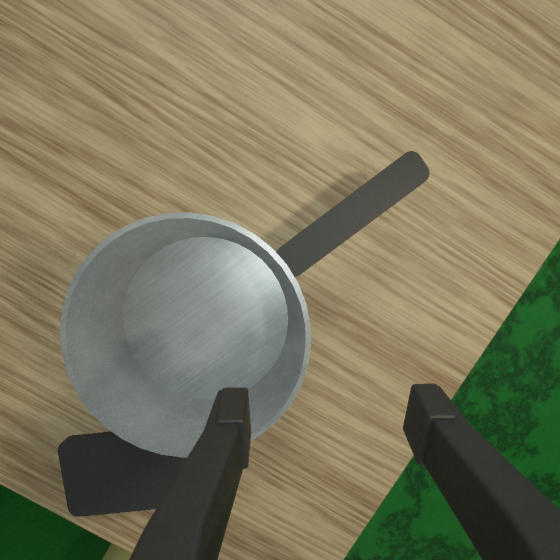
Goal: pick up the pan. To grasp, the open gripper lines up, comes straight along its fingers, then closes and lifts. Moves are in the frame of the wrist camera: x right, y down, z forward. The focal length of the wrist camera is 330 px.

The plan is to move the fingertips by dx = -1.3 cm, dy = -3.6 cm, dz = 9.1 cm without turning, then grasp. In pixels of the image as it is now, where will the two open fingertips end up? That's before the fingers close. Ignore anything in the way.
[242, 299] and [332, 298]

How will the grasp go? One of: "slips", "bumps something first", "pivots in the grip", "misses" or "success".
pivots in the grip

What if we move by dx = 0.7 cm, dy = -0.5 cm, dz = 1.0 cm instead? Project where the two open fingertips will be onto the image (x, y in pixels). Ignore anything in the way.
[269, 388] and [414, 385]

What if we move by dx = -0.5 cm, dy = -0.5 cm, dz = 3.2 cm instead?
[244, 374] and [369, 371]

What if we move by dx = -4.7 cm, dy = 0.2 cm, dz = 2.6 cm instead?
[152, 391] and [281, 389]

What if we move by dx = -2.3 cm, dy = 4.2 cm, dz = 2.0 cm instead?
[202, 488] and [336, 485]

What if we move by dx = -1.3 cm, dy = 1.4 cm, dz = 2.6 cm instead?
[226, 419] and [356, 416]

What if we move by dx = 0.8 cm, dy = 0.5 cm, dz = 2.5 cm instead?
[271, 399] and [402, 396]
